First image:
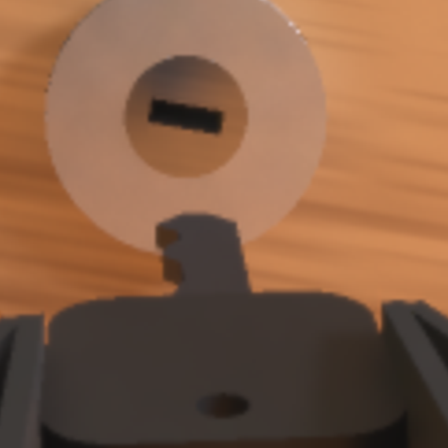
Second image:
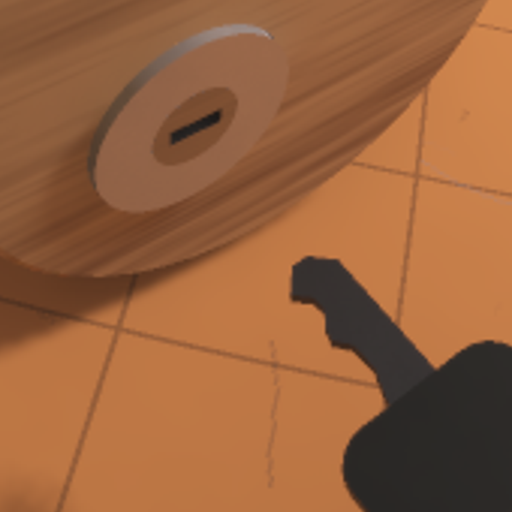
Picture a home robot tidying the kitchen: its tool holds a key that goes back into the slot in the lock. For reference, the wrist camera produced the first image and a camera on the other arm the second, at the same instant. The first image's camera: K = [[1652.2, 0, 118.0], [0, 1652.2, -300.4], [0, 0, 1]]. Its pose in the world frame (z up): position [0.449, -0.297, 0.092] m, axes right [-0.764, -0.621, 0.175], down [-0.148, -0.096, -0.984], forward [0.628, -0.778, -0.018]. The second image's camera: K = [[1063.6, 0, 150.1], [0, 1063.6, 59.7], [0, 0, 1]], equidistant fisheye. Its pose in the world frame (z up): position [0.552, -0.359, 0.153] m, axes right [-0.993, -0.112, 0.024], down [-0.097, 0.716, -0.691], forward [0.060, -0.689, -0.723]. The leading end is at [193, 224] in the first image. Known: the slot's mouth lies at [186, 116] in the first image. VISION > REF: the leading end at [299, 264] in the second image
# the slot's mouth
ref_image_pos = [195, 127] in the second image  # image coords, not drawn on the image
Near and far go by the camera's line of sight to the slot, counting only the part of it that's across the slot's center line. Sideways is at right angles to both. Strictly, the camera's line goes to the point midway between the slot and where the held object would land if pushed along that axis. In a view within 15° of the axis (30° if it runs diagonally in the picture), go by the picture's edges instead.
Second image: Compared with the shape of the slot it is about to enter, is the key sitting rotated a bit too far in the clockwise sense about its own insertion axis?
No

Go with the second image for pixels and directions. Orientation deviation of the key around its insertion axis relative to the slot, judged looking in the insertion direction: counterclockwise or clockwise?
counterclockwise

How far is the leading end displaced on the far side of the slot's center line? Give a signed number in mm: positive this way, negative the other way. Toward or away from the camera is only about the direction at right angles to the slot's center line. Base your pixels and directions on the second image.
+4.1

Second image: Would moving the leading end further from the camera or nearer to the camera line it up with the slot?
nearer
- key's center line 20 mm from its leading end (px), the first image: [205, 302]
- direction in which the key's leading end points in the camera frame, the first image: [0.00, -0.02, 1.00]
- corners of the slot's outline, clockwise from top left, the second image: [170, 133], [221, 107], [220, 121], [169, 146]
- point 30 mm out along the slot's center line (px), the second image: [333, 285]
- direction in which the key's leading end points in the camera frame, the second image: [-0.54, -0.62, 0.57]
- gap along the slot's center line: 23.4 mm
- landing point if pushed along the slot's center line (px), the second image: [196, 145]
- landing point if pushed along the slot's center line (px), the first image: [183, 154]
